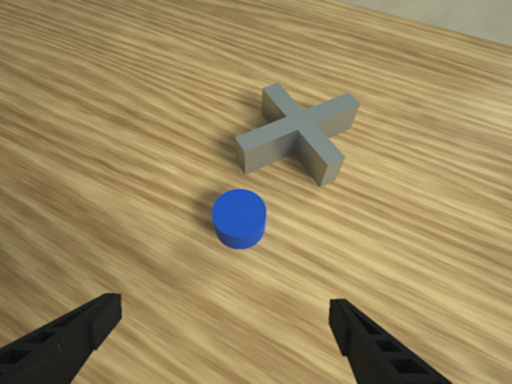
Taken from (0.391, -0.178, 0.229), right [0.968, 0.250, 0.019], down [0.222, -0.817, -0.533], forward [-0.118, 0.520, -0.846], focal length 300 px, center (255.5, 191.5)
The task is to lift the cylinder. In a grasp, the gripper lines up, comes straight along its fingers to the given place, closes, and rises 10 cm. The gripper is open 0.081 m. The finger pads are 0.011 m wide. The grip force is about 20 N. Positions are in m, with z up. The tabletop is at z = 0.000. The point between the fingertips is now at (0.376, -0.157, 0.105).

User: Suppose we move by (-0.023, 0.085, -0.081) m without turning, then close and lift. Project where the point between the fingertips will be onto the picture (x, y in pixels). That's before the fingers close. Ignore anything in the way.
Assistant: (237, 210)

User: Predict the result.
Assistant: It's held firmly, and lifts cleanly.
